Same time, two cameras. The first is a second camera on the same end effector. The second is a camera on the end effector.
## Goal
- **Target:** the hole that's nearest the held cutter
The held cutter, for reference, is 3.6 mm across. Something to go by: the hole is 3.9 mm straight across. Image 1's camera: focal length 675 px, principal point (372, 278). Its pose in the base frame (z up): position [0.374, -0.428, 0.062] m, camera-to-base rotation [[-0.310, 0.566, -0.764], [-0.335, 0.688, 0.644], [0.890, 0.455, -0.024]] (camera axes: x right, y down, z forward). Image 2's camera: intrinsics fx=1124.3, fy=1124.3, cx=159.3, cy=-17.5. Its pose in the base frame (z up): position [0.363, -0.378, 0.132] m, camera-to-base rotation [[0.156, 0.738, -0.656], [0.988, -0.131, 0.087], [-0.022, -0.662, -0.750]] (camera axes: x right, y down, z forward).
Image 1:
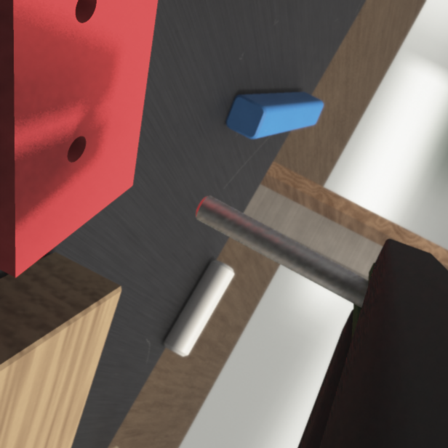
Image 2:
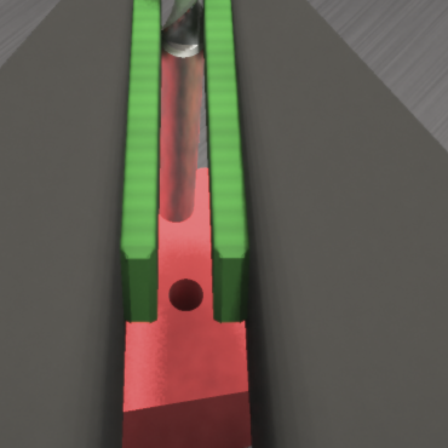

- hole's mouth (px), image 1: (76, 149)
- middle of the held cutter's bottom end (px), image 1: (201, 206)
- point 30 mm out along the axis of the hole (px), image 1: (277, 251)
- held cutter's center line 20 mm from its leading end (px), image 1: (335, 278)
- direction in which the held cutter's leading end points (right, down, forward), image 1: [-0.88, -0.47, -0.01]
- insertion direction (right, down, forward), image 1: [-0.89, -0.46, 0.02]
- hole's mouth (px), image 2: (185, 294)
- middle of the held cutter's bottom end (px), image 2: (175, 208)
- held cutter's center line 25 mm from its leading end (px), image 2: (182, 46)
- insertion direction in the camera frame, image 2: [0.02, 0.66, 0.75]
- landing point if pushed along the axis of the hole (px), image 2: (177, 294)
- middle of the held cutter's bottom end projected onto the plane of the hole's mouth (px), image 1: (78, 143)

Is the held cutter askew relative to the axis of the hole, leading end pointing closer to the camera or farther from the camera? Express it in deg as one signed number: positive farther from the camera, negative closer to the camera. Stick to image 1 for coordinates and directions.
-1.7

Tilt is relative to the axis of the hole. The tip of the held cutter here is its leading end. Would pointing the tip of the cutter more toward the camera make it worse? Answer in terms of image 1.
Yes

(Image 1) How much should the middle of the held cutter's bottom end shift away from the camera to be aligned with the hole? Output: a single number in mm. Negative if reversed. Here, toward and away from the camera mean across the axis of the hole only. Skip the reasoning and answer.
0.4

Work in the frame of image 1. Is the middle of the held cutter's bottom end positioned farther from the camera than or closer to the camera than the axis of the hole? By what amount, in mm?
closer, 0.4 mm

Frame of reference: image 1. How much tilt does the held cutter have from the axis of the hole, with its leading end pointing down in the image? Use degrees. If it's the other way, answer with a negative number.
-1.2

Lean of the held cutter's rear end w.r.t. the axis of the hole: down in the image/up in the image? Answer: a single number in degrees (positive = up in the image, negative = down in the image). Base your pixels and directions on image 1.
-1.2

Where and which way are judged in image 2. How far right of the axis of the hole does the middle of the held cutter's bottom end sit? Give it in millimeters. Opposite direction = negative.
-0.9

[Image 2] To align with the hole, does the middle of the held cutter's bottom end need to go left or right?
right
